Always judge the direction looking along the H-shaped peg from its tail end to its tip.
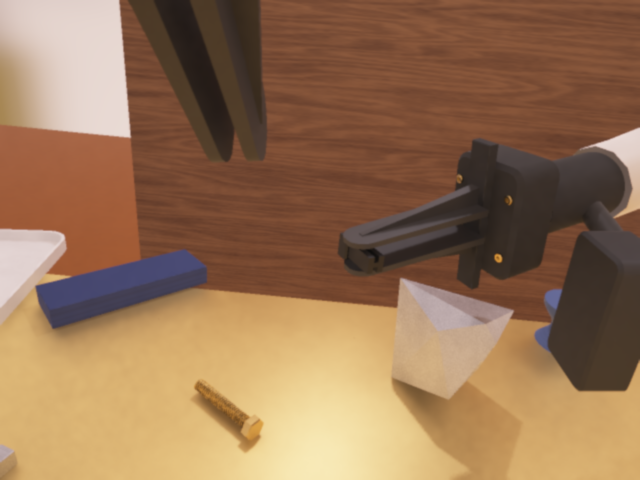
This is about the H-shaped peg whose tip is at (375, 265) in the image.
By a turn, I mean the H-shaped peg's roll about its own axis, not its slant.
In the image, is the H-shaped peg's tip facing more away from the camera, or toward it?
Toward
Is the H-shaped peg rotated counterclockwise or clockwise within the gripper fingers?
Counterclockwise
